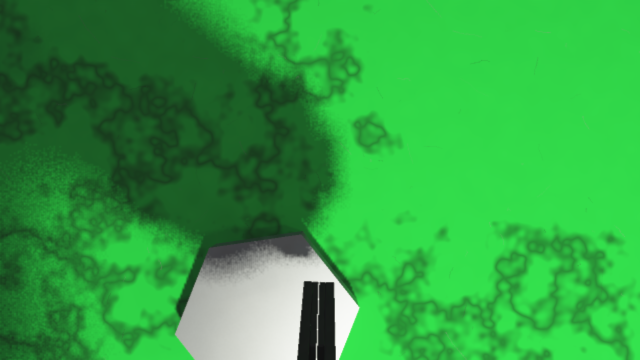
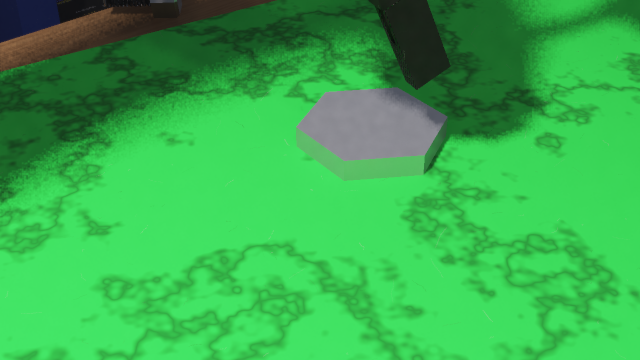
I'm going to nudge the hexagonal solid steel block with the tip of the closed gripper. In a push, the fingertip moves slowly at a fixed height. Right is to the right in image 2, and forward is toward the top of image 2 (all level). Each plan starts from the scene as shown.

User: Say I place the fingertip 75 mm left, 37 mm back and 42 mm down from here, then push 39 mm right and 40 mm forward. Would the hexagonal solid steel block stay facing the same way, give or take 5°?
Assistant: Yes.

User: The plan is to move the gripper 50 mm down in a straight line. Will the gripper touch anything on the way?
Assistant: Yes.

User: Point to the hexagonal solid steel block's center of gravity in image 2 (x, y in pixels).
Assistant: (372, 131)

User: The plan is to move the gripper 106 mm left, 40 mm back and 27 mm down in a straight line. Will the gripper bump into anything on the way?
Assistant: No

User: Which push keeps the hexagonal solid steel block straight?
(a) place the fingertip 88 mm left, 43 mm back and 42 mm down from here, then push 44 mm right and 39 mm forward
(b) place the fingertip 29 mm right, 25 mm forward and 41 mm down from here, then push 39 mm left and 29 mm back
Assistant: (a)
